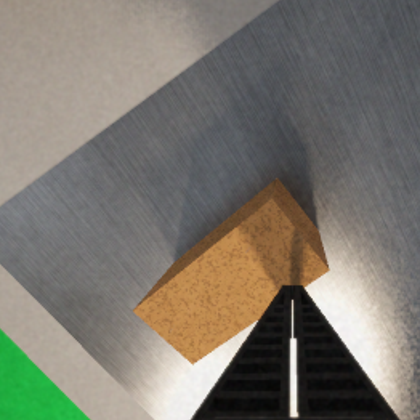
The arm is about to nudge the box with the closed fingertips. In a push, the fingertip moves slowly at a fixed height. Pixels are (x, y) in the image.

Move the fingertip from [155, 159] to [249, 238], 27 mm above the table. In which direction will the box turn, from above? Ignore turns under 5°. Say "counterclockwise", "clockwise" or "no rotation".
clockwise
